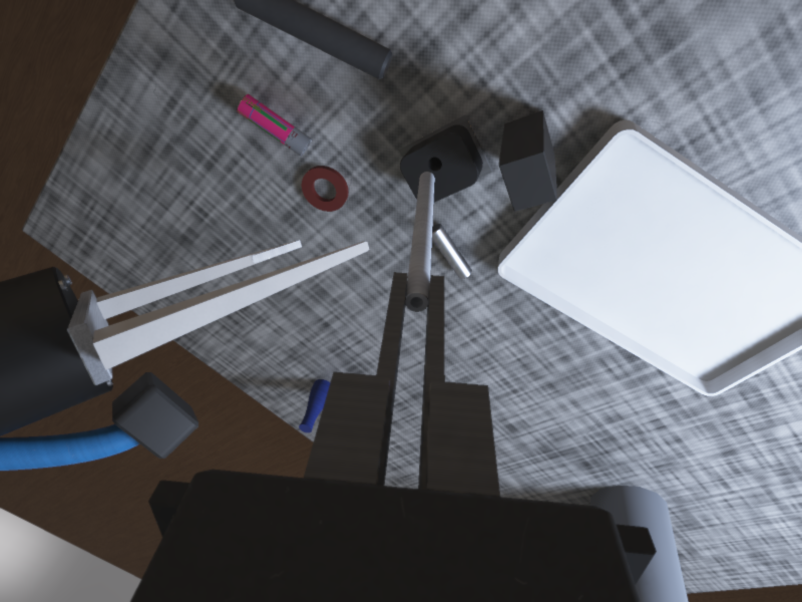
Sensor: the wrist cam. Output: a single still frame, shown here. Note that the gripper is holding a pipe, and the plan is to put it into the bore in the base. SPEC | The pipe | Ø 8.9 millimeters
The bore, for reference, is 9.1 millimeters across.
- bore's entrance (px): (434, 164)

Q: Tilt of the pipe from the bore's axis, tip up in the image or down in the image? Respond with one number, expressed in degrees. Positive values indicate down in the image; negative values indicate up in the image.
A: 1
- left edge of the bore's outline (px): (427, 163)
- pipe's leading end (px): (427, 178)
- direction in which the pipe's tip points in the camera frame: [0.07, -0.55, 0.83]
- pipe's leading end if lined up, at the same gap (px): (426, 176)

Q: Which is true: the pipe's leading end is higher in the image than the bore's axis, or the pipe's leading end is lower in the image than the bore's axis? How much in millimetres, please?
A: 1 mm lower

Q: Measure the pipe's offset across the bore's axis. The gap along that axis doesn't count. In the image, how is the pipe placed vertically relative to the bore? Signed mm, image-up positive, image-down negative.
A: -1 mm
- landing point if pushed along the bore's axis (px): (435, 166)
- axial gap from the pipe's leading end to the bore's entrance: 23 mm
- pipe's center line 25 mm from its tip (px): (425, 194)
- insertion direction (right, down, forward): [0.27, -0.54, 0.79]

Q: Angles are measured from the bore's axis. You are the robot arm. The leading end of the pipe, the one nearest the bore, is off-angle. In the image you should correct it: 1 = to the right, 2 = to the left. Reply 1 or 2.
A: 1

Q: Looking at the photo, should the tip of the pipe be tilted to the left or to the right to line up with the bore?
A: To the right.

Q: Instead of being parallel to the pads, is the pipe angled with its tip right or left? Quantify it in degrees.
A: 0°
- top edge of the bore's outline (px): (435, 157)
